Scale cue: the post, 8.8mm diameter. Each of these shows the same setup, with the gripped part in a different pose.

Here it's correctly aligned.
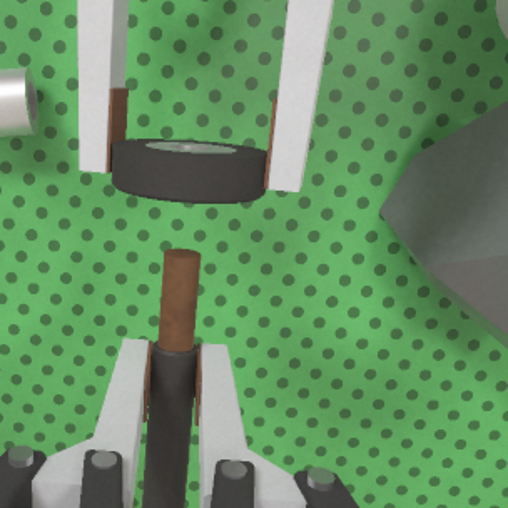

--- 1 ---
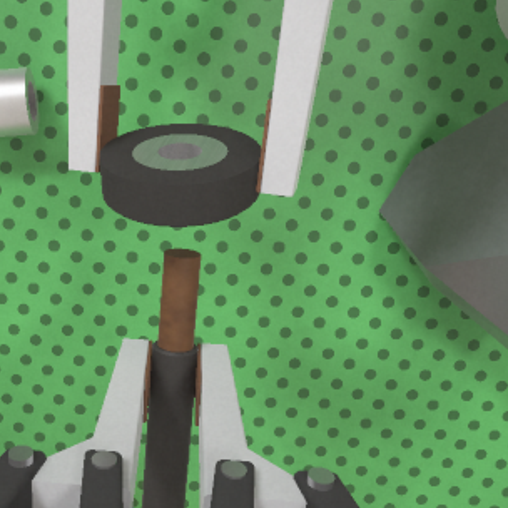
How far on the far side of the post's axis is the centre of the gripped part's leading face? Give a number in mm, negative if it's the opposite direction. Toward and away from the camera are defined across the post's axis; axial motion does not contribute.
-4

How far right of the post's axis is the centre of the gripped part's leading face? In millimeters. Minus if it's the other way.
-2

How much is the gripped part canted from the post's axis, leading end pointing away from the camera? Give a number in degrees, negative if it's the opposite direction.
16

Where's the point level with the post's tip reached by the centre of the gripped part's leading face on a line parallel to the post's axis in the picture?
(175, 256)

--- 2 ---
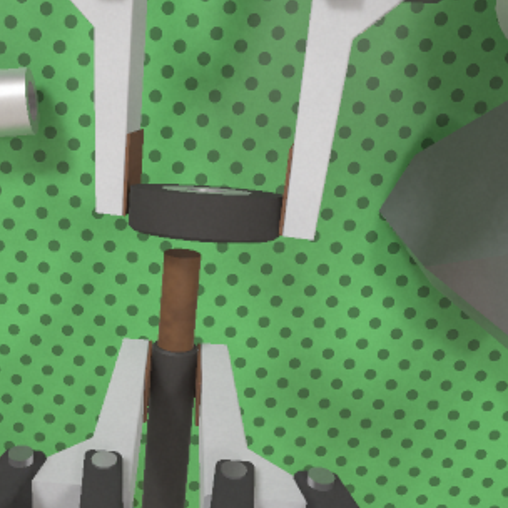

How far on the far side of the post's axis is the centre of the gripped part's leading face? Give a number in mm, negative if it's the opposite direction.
0

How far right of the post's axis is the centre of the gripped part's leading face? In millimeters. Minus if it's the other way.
4

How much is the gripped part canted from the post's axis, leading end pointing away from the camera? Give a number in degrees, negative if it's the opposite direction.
-6

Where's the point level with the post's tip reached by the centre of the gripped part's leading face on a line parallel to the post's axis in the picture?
(201, 255)

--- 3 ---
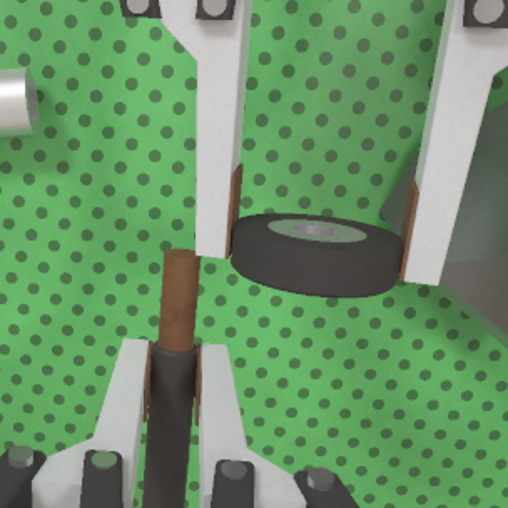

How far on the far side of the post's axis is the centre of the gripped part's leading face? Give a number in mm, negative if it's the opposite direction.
-6

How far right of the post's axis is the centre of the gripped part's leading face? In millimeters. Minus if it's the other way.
29

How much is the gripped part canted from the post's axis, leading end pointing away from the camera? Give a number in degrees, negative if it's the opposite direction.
0

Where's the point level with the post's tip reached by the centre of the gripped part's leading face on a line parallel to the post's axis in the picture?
(310, 273)

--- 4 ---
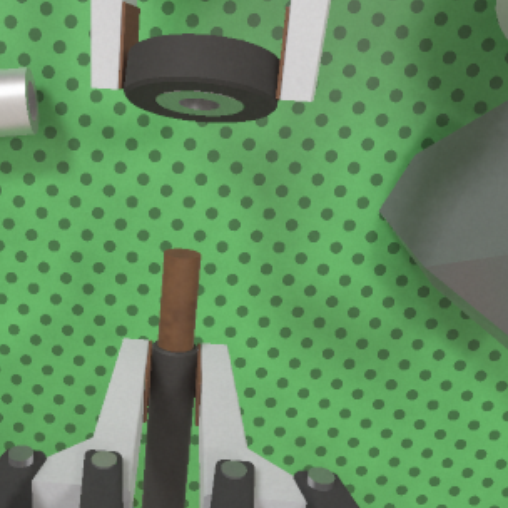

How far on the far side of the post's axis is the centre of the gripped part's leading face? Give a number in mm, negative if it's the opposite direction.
5

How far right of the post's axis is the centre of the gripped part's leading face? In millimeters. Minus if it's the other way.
1

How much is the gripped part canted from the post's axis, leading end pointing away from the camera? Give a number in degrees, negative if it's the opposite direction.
-17

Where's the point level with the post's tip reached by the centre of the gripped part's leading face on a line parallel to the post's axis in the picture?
(188, 248)

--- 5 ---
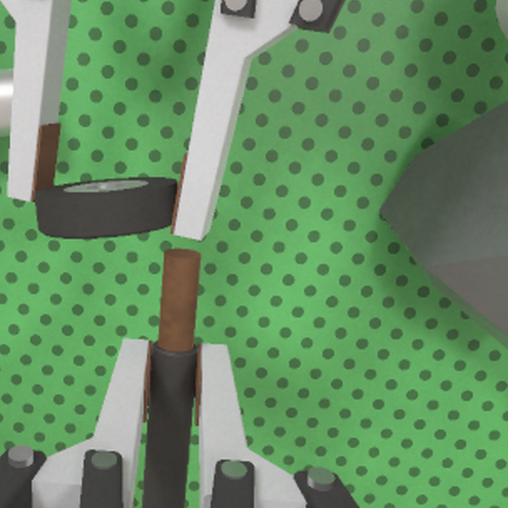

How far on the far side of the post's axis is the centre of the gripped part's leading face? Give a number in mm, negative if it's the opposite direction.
9

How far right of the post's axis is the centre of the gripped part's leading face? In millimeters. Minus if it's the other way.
-18

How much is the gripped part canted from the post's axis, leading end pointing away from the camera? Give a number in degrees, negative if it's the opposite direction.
-3

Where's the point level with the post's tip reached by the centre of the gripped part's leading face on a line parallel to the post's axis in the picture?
(108, 239)
